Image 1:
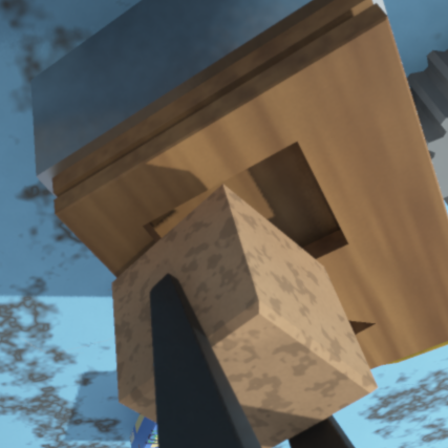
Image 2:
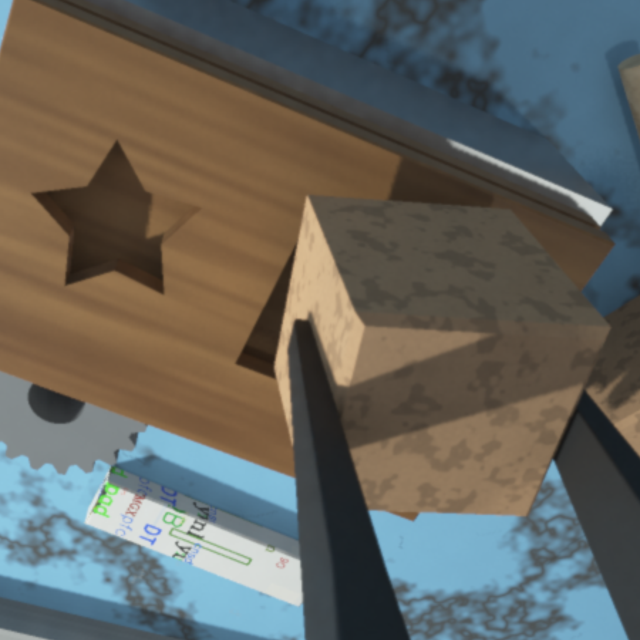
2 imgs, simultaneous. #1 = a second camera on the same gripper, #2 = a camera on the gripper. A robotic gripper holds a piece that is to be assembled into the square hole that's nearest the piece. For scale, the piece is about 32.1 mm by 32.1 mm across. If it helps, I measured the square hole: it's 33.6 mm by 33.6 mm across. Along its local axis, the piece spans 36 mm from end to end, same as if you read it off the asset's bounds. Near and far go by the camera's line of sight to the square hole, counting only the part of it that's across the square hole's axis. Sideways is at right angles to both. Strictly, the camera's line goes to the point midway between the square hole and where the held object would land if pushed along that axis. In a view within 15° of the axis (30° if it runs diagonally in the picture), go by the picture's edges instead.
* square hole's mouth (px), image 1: [248, 235]
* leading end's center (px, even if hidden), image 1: [215, 271]
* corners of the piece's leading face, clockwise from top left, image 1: [119, 278], [221, 187], [314, 264], [210, 339]
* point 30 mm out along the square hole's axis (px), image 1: [288, 345]
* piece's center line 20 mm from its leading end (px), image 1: [231, 335]
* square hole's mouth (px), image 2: [361, 323]
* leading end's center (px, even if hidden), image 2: [384, 288]
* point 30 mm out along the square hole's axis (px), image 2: [381, 424]
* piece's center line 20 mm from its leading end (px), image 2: [417, 358]
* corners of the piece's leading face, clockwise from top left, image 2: [312, 199], [497, 212], [447, 367], [281, 358]
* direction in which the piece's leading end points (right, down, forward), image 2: [-0.05, -0.55, 0.83]
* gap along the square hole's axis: 4.4 mm
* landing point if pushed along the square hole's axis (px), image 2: [381, 277]
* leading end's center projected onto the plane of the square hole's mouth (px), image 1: [211, 257]
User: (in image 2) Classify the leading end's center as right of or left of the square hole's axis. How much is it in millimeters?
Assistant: 5.0 mm right
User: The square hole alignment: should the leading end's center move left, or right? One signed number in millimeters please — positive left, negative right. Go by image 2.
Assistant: 5.0
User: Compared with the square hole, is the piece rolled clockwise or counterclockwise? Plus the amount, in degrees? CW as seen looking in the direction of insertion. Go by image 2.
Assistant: 16 degrees counterclockwise
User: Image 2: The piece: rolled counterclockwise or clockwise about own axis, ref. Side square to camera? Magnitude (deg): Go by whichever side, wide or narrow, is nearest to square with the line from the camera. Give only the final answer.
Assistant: 34 degrees clockwise
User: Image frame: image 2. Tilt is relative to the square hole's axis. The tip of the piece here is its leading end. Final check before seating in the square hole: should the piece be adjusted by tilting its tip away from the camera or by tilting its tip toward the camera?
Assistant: It should be adjusted by tilting its tip 5° away from the camera.
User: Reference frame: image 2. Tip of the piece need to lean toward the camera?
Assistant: No
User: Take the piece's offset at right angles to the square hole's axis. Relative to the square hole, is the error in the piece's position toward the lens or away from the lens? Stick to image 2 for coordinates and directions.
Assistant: Toward the lens
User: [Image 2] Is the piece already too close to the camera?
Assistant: Yes
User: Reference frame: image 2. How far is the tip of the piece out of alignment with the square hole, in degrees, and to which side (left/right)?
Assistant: 6 degrees, left
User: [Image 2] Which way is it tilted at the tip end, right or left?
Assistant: left
